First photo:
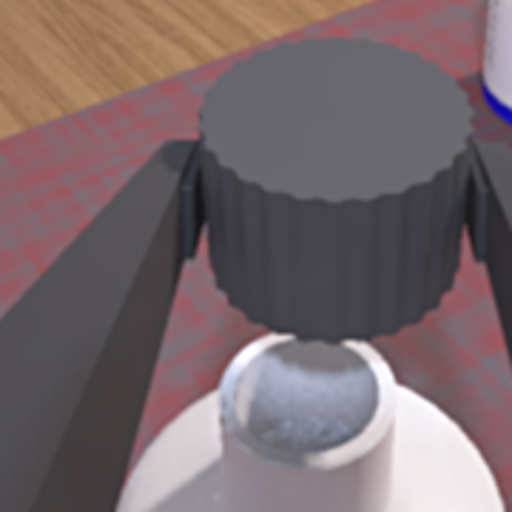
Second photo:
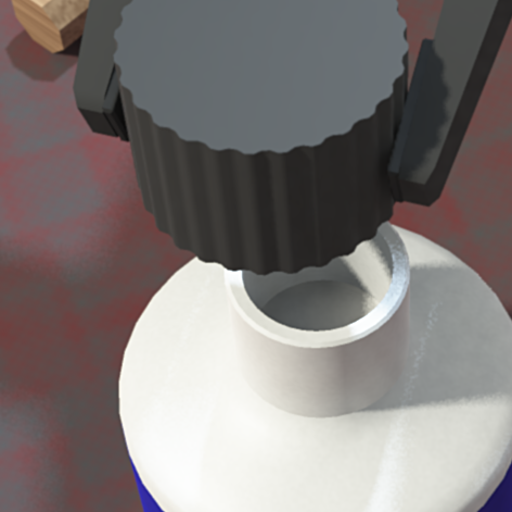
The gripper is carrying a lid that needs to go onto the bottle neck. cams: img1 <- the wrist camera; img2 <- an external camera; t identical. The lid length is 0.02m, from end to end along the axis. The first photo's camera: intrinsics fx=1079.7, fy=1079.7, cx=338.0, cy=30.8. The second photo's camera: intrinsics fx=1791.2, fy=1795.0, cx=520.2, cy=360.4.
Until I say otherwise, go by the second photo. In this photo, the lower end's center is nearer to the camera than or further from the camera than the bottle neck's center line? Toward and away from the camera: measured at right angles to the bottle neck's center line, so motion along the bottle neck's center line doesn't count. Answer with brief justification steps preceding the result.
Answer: The second photo: lower end at [273, 166], bottle neck at [317, 267]
The first photo: lower end at [334, 247], bottle neck at [307, 391]
Let g be the gap along the axis, d the offset away from the second photo's camera, and s the offset to the right in the second photo
s ≈ -4.2 mm
In the second photo it looks 11.5 mm out along the axis: 0.57 g + 0.82 d + 0.01 s = 11.5
In the first photo it looks 16.1 mm out along the axis: 0.65 g - 0.72 d - 0.24 s = 16.1
Solving: g = 21.9 mm, d = -1.2 mm
Final answer: Nearer

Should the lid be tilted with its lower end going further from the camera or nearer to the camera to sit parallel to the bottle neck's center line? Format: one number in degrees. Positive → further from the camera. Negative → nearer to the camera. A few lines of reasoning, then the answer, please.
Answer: If it were straight, the lid would be seen about 38° from end-on
It's seen about 39° from end-on
Its tail end leans 39 - 38 = 1° further from the camera, so its lower end points nearer to the camera
Final answer: 1

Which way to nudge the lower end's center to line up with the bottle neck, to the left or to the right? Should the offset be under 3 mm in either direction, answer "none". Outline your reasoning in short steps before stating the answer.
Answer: Lower end at [273, 166], bottle neck at [317, 267]
Gap along the axis ≈ 21.9 mm
Pushed straight on, it lands at [283, 278]
Its miss has a component of 34.6 px to the left
Scale that way ≈ 8.25 px/mm
Offset = 34.6 / 8.25 = 4.2 mm
Final answer: Right
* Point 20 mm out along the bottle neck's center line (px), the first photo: [304, 275]
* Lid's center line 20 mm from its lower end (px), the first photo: [335, 111]
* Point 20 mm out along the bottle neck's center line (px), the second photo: [310, 166]
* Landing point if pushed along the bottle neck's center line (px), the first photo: [334, 375]

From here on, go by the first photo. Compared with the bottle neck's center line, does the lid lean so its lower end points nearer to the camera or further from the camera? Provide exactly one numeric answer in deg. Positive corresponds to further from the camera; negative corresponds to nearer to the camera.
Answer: 1

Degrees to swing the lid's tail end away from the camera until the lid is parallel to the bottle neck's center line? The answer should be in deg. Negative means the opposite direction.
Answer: 1
